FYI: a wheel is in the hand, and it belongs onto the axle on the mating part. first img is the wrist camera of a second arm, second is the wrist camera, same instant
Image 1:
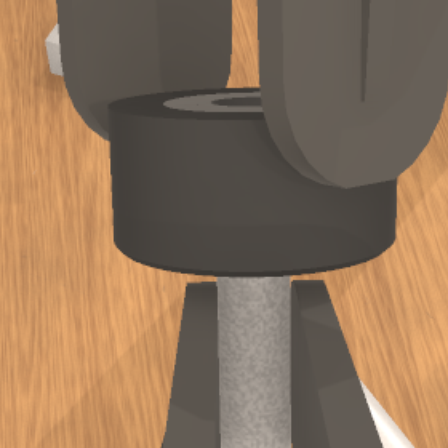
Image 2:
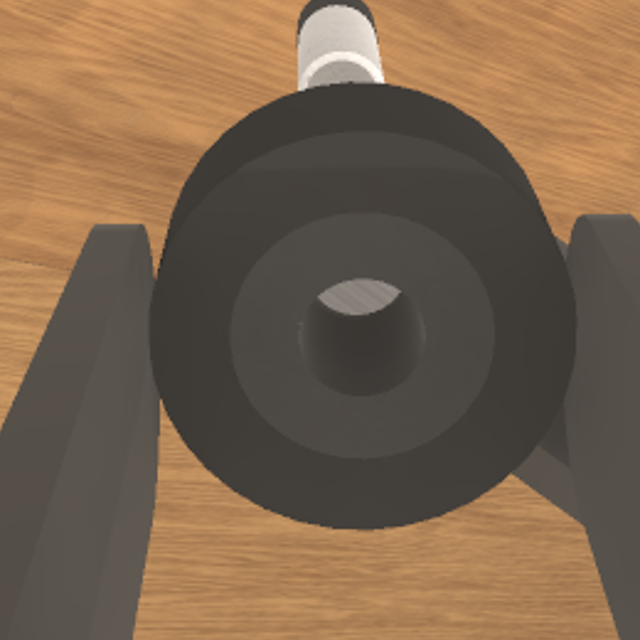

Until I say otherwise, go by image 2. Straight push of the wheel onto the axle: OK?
Yes. It's lined up and straight, so guide it straight on.
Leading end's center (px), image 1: [254, 242]
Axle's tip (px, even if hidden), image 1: [253, 244]
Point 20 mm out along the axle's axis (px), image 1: [251, 62]
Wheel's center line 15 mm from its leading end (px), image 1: [252, 107]
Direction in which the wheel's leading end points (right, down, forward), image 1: [0.02, 0.96, 0.27]
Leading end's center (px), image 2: [356, 266]
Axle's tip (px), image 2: [356, 267]
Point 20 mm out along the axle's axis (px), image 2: [365, 362]
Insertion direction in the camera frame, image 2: [0.02, -0.31, 0.95]
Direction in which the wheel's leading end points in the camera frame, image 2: [0.02, -0.31, 0.95]
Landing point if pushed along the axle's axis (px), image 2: [356, 265]
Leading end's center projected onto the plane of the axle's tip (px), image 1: [254, 243]
